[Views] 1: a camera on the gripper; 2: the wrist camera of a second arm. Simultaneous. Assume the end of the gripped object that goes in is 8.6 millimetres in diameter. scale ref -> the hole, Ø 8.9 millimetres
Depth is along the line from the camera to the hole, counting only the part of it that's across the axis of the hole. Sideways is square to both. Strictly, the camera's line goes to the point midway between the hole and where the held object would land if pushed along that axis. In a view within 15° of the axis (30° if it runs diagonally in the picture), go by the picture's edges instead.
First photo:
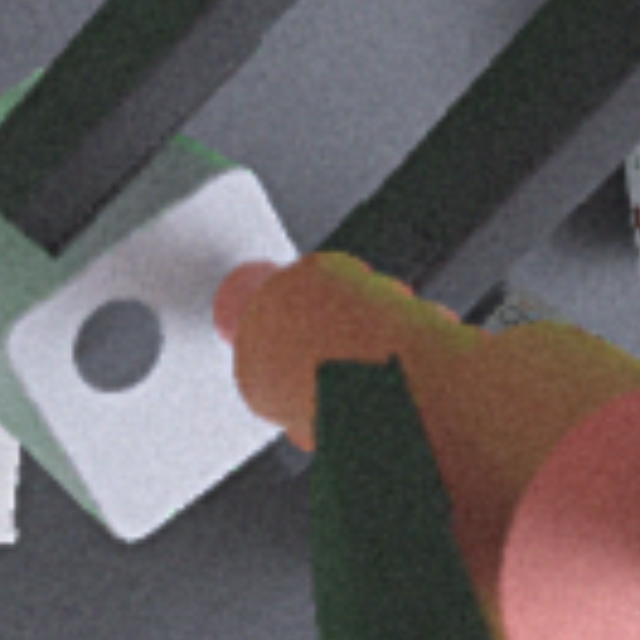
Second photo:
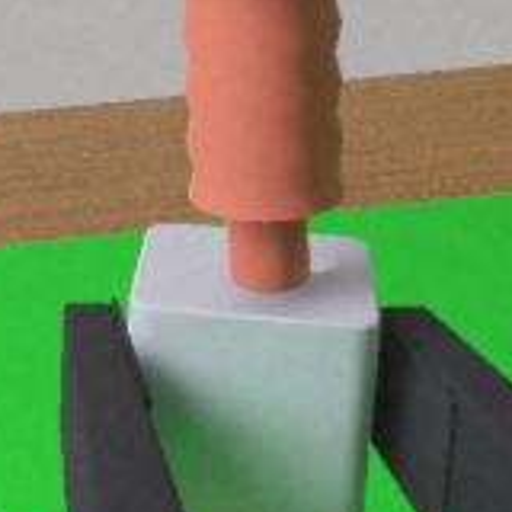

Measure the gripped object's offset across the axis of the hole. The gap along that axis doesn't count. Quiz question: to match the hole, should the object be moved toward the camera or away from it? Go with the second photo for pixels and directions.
Away from it
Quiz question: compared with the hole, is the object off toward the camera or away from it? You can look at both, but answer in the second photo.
Toward it
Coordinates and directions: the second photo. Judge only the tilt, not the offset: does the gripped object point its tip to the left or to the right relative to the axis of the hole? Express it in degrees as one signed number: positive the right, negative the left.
5
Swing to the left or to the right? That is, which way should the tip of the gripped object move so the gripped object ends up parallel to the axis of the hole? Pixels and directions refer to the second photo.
Left
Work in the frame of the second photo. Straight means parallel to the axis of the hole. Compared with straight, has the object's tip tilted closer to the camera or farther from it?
Farther from the camera.
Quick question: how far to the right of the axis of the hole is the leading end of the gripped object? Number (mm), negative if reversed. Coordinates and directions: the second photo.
-3.0
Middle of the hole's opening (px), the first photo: [118, 345]
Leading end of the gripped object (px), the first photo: [250, 302]
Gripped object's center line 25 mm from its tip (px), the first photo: [417, 406]
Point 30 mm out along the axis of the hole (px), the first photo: [277, 469]
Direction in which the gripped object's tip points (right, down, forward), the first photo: [-0.49, -0.23, 0.84]
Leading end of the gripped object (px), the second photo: [269, 276]
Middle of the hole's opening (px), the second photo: [298, 258]
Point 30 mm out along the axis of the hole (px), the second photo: [316, 1]
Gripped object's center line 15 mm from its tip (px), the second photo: [264, 145]
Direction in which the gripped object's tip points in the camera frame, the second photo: [0.10, 0.95, 0.28]
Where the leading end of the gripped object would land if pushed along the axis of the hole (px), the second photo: [268, 293]
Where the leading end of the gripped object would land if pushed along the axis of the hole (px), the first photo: [240, 296]
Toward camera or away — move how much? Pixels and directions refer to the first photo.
7.6 mm toward the camera.
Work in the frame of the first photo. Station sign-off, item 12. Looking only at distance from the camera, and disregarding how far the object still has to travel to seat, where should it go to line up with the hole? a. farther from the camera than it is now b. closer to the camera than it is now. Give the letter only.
b
